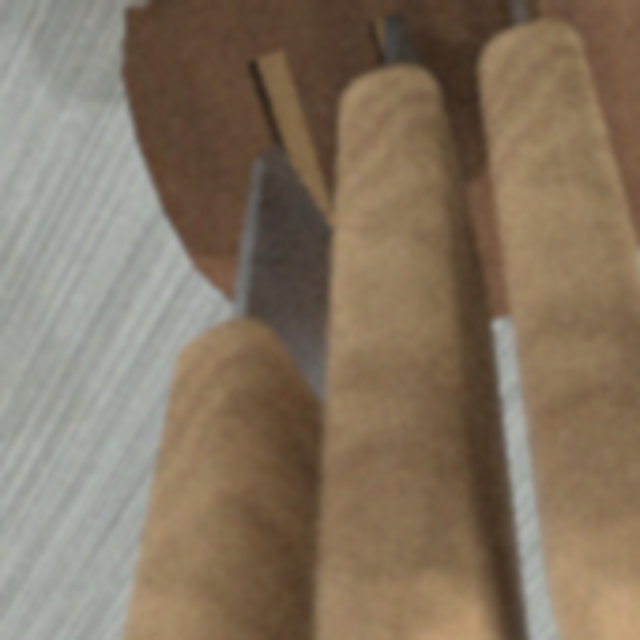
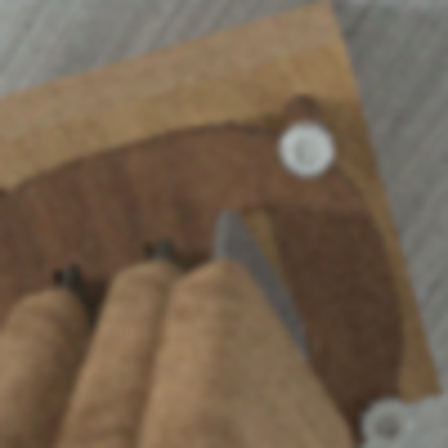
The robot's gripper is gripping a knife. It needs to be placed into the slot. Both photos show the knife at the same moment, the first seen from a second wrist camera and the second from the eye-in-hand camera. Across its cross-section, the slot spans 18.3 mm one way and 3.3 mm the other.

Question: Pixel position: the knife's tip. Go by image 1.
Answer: (312, 202)
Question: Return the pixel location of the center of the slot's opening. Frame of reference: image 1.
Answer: (297, 160)
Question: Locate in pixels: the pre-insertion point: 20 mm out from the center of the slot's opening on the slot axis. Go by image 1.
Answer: (288, 251)
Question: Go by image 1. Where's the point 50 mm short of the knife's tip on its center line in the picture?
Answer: (292, 483)
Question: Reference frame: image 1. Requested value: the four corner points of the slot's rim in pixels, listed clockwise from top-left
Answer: (246, 61), (282, 50), (344, 250), (311, 260)
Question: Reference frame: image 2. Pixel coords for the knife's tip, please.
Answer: (262, 257)
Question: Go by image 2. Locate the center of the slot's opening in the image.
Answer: (273, 288)
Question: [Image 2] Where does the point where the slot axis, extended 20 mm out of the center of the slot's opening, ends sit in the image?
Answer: (274, 334)
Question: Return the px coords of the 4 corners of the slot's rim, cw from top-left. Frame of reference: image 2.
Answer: (237, 218), (265, 209), (309, 357), (281, 365)
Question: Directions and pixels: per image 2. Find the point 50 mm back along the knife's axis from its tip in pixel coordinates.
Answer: (260, 384)
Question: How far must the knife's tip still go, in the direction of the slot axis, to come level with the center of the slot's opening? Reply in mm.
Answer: 0.2 mm
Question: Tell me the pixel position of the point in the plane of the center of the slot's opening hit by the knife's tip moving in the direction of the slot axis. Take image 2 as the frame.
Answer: (262, 256)
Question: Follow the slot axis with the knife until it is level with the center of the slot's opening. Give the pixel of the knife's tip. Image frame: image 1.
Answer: (312, 202)
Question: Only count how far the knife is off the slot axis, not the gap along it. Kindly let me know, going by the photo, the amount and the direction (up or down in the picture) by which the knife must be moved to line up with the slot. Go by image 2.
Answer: Down, 3.8 mm
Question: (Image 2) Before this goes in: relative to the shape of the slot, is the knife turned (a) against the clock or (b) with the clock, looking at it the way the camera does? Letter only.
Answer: a
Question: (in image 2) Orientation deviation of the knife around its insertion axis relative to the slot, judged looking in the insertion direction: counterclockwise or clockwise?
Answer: counterclockwise
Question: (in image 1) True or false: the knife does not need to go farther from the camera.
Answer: True
